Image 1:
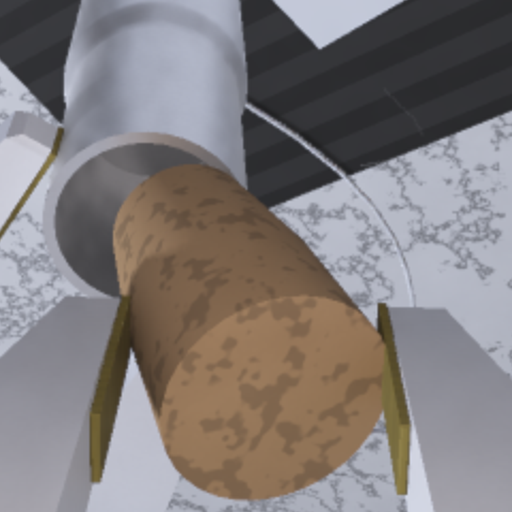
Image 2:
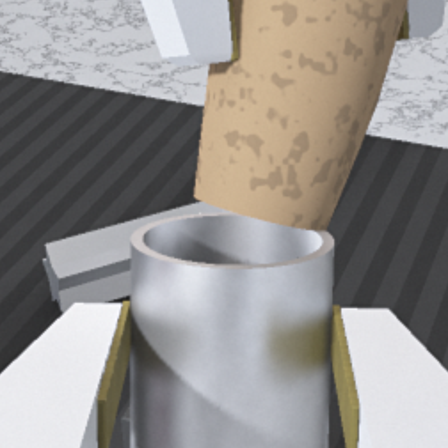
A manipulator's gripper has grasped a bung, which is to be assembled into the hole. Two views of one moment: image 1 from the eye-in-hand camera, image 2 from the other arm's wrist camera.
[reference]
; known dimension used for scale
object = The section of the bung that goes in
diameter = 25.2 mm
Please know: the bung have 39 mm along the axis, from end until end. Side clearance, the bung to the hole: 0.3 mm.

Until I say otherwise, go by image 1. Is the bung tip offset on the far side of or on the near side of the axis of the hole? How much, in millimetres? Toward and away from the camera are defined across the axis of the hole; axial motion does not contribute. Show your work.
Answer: Image 1: leading end at (183, 229), hole at (146, 225)
Image 2: leading end at (259, 212), hole at (232, 238)
Let g be the gap along the axis, d the offset away from image 1's camera, and s the offset to the right in image 1
s ≈ 5.2 mm
In image 1 it looks 0.2 mm out along the axis: 0.5 g + 0.86 d - 0.03 s = 0.2
In image 2 it looks 3.7 mm out along the axis: 0.96 g - 0.24 d + 0.13 s = 3.7
Solving: g = 2.8 mm, d = -1.2 mm
Answer: 1.2 mm to the near side
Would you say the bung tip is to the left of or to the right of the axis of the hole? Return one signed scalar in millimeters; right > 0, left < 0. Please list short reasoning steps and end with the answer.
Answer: Leading end at (183, 229), hole at (146, 225)
Gap along the axis ≈ 2.9 mm
Pushed straight in, it lands at (183, 218)
Its miss has a component of 37.2 px right
Scale that way ≈ 7.16 px/mm
Offset = 37.2 / 7.16 = 5.2 mm
Answer: 5.2
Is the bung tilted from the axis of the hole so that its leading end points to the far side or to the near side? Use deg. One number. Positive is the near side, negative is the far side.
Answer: -1
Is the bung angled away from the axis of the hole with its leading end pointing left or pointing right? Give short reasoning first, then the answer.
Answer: Leading end at (183, 229)
30 mm back along its center line: (252, 355)
If it were straight, that would be at (181, 362)
The difference has a component of 71.1 px right
At about 8.67 px/mm, that's 71.1 / 8.67 = 8.2 mm
Its rear end leans asin(8.2 / 30) = 16° that way, so its leading end points left
Answer: Left
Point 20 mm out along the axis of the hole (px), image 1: (140, 306)
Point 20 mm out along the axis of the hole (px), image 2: (234, 100)
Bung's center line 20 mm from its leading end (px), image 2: (293, 80)
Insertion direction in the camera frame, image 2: [-0.01, 0.99, 0.14]
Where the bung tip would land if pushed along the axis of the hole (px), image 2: (259, 231)
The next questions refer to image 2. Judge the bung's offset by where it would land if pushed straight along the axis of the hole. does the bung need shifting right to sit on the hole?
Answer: no
